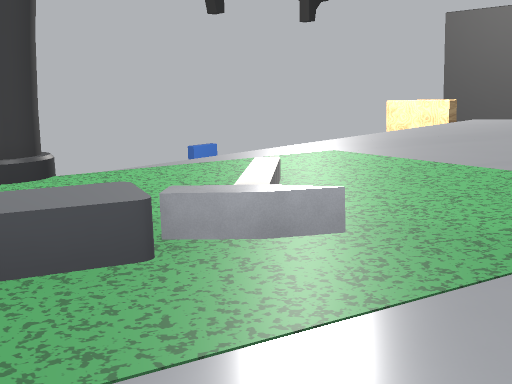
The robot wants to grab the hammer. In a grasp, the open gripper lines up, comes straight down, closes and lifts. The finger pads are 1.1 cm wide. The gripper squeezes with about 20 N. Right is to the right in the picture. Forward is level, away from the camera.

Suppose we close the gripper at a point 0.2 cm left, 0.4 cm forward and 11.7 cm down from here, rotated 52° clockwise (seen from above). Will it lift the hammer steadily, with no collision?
No.
